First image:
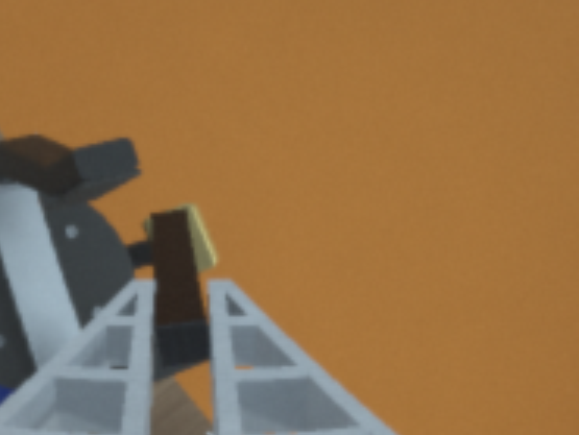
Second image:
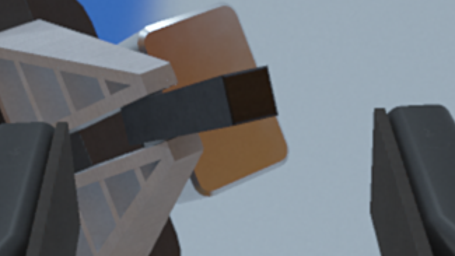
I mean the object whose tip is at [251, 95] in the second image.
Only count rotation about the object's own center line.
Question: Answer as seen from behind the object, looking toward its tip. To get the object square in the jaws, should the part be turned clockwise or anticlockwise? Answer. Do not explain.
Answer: Clockwise
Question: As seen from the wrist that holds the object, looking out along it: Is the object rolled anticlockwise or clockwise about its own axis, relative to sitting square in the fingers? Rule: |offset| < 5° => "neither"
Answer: Anticlockwise
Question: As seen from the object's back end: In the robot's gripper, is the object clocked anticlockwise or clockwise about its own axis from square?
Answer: Anticlockwise
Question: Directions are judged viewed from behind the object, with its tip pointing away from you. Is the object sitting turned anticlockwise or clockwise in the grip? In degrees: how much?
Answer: Anticlockwise, 8°
